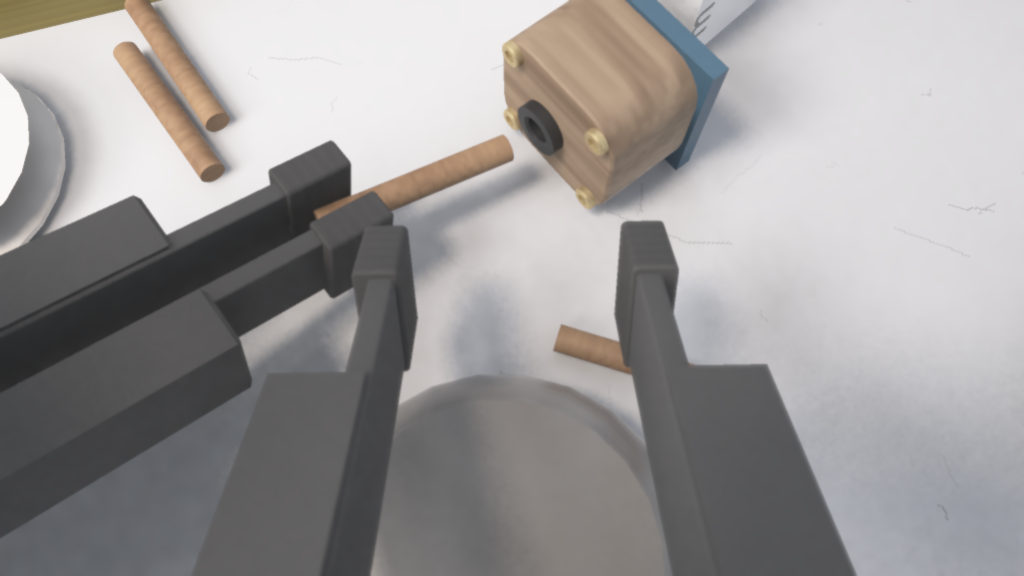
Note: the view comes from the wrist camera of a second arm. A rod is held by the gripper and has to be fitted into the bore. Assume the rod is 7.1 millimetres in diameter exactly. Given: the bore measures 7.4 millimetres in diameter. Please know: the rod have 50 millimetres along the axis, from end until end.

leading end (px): [507, 147]
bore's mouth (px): [535, 131]
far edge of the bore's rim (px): [531, 134]
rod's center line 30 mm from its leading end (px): [397, 192]
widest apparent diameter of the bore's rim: 29 px
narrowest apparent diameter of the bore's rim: 10 px
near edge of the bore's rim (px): [539, 128]
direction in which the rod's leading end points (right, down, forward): [0.88, -0.41, 0.26]
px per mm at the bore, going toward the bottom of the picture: 4.0
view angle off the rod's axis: 71.2 deg
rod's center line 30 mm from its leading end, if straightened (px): [410, 215]
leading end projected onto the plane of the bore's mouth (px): [534, 128]
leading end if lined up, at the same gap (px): [508, 150]

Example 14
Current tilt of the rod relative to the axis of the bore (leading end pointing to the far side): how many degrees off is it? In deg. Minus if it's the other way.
1.5

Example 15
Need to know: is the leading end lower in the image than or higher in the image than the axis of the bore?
higher

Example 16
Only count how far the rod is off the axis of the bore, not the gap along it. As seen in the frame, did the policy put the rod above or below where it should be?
Above

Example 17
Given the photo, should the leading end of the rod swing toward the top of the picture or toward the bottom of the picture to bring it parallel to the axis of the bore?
up
